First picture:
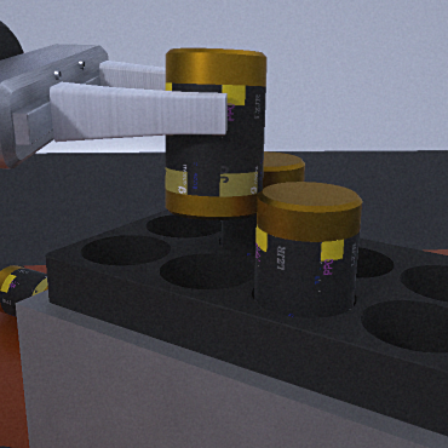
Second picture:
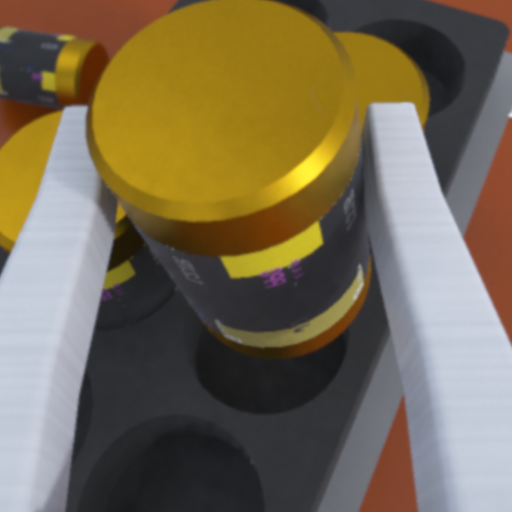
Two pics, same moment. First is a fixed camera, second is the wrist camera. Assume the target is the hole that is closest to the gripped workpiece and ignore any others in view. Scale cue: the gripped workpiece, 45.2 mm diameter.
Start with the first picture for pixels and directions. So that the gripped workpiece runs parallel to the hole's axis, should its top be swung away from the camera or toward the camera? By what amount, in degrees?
toward, 5 degrees
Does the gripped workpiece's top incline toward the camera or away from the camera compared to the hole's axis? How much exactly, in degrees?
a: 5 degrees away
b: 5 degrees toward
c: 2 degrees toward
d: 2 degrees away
a
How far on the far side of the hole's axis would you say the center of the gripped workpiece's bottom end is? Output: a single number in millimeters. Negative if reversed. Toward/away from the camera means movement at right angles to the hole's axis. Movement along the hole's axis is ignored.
-6
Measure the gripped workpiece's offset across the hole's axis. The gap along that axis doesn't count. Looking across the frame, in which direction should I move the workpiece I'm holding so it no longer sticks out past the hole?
To the left.
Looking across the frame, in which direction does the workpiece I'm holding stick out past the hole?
To the right.
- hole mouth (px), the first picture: (207, 270)
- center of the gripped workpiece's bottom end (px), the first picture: (213, 211)
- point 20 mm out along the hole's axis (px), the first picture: (208, 232)
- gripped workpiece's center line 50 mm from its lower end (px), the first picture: (215, 103)
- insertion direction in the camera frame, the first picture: [-0.03, 0.95, 0.31]
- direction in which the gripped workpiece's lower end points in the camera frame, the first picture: [-0.03, 0.97, 0.22]
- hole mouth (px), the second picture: (265, 327)
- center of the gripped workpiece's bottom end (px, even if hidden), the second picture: (279, 270)
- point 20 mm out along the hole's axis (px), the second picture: (260, 301)
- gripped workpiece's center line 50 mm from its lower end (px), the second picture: (241, 164)
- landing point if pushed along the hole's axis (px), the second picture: (285, 315)
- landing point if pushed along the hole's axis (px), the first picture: (213, 274)
